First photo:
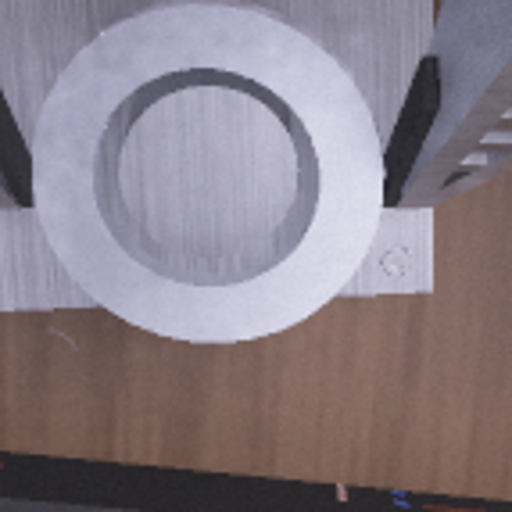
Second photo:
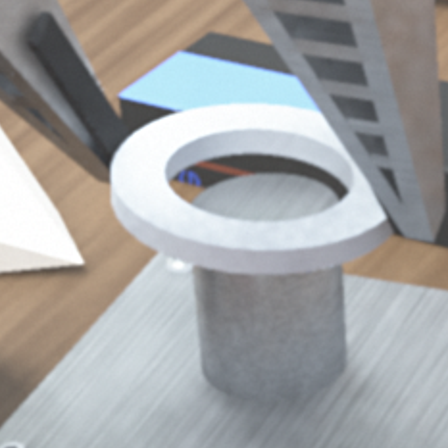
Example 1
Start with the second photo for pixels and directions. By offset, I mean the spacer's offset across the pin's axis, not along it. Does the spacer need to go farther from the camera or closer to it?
Farther from the camera, by 1.0 mm.
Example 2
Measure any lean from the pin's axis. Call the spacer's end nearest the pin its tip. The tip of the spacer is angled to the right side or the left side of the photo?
It is angled to the left side.
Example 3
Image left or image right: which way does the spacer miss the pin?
Image left
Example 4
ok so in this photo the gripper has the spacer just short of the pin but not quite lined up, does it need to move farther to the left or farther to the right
farther to the right
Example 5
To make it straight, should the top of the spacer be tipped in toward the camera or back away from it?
It should be tipped 1.6 degrees back away from the camera.
